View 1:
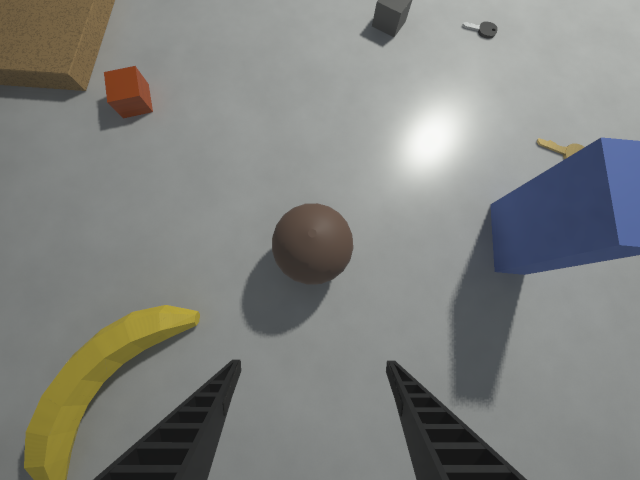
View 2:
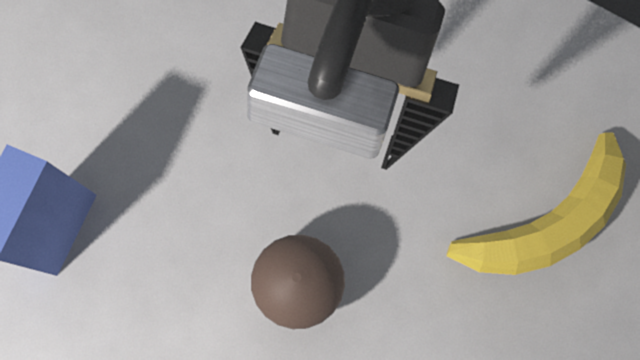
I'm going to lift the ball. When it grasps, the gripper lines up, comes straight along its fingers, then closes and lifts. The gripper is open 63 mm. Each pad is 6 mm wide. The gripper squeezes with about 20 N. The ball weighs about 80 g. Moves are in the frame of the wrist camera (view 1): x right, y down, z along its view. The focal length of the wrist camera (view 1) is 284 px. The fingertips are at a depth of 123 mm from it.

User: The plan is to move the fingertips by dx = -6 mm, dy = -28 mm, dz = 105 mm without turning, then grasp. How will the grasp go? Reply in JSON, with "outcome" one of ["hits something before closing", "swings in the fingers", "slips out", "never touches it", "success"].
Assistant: {"outcome": "slips out"}
